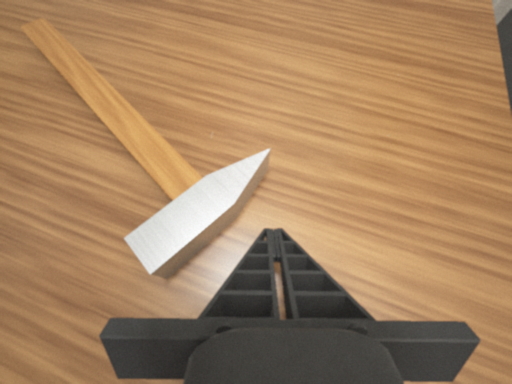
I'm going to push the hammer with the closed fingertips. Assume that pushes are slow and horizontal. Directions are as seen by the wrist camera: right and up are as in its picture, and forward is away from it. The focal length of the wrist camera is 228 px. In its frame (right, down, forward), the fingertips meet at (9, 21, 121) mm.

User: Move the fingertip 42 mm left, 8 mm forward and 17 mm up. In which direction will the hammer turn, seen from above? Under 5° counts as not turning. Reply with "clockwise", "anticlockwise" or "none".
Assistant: none

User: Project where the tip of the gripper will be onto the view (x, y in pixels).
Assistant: (197, 199)

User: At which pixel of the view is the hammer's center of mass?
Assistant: (183, 192)
